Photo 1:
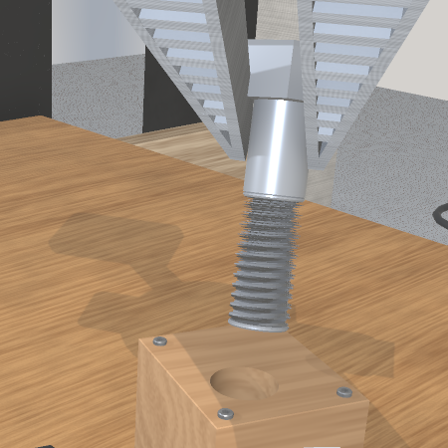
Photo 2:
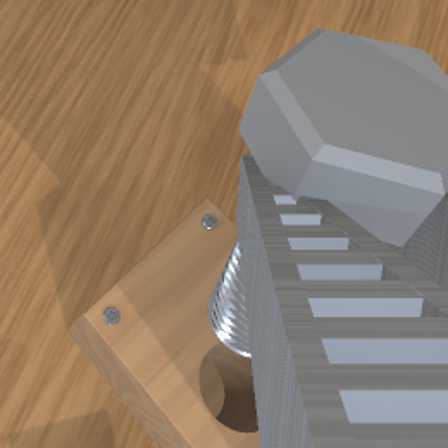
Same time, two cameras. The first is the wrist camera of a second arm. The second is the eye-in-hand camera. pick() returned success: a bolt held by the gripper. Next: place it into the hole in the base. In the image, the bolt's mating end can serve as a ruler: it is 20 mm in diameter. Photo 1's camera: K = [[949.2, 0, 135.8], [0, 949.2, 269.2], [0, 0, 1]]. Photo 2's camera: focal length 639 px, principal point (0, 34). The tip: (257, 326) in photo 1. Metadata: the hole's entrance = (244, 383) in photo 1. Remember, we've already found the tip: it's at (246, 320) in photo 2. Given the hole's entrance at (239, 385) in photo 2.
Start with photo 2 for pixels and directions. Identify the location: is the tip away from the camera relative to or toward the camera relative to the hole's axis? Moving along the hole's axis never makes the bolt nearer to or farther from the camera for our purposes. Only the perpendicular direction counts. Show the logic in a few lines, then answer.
Photo 2: tip at (246, 320), hole at (239, 385)
Photo 1: tip at (257, 326), hole at (244, 383)
Let g be the gap along the axis, d the offset away from photo 2's camera, and s the offset downward in photo 2
s ≈ -14.3 mm
In photo 2 it looks 4.9 mm out along the axis: 0.31 g + 0.95 d + 0.11 s = 4.9
In photo 1 it looks 18.1 mm out along the axis: 0.88 g - 0.48 s = 18.1
Solving: g = 12.8 mm, d = 2.6 mm
Final answer: away

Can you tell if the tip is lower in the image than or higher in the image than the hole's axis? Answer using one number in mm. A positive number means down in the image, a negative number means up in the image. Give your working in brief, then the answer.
Tip at (246, 320), hole at (239, 385)
Gap along the axis ≈ 12.8 mm
Pushed straight in, it lands at (230, 325)
Its miss has a component of 61.3 px up in the image
Scale that way ≈ 4.3 px/mm
Offset = 61.3 / 4.3 = 14.3 mm
Final answer: -14.3

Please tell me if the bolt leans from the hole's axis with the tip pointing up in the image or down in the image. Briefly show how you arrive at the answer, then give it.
Tip at (246, 320)
50 mm back along its center line: (306, 216)
If it were straight, that would be at (332, 291)
The difference has a component of 81.3 px up in the image
At about 5.62 px/mm, that's 81.3 / 5.62 = 14.5 mm
Its tail end leans asin(14.5 / 50) = 17° that way, so its tip points down in the image
Final answer: down

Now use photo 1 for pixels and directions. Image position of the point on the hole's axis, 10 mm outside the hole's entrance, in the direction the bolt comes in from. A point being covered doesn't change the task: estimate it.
(246, 354)

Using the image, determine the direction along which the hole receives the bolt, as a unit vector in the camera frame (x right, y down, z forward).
[-0.03, 0.93, 0.38]

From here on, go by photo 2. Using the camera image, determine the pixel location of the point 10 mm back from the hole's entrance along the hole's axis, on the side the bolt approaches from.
(252, 384)

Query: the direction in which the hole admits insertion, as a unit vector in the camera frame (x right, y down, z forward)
[0.01, 0.50, 0.87]

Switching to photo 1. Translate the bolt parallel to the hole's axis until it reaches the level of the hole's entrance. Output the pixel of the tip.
(254, 362)
